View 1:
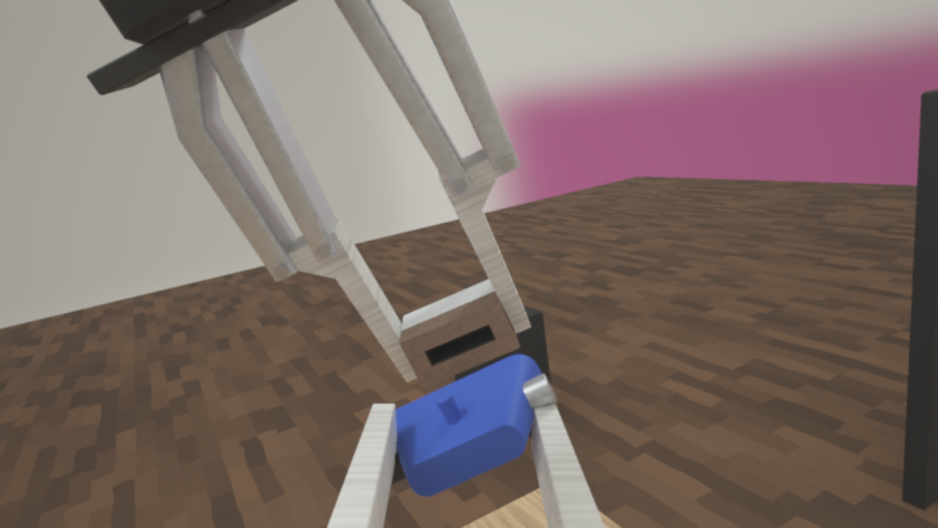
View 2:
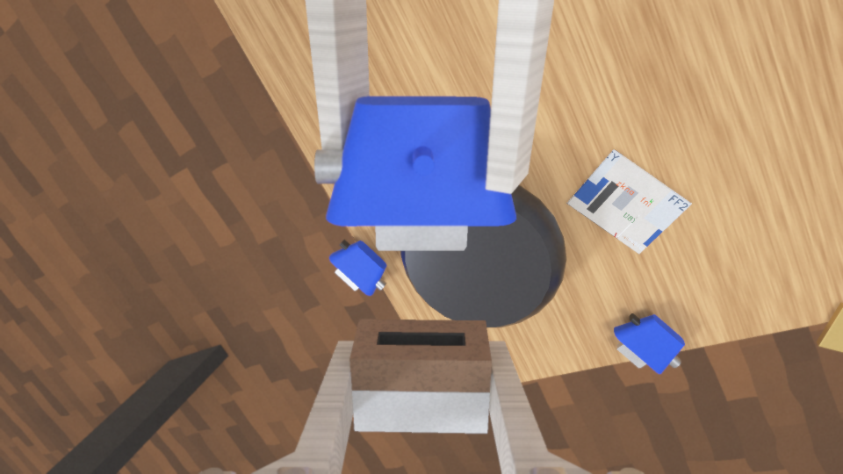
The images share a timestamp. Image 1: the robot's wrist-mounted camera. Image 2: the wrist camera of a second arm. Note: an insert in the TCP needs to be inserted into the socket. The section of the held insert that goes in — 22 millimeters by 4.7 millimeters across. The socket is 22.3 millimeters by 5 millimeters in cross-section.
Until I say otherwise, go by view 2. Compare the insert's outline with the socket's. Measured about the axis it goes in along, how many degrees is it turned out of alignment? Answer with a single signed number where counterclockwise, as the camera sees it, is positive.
+3 degrees
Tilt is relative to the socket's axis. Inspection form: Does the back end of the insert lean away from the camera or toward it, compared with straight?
The back end leans 2° toward the camera.
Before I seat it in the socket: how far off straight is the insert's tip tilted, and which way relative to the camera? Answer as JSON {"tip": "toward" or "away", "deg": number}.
{"tip": "away", "deg": 2}
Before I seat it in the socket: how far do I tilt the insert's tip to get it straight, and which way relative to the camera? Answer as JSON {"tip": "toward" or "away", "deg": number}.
{"tip": "toward", "deg": 2}
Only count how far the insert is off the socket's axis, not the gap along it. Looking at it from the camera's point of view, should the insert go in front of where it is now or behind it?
front
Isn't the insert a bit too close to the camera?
No
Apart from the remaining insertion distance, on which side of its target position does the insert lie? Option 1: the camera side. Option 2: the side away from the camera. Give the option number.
2
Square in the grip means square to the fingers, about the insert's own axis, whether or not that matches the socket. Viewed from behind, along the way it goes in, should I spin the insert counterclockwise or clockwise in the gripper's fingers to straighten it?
clockwise
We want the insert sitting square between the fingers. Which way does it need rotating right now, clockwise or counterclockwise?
It needs rotating clockwise, by 26°.
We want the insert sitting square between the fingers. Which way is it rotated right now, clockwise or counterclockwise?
Right now it's rotated counterclockwise, by 26°.
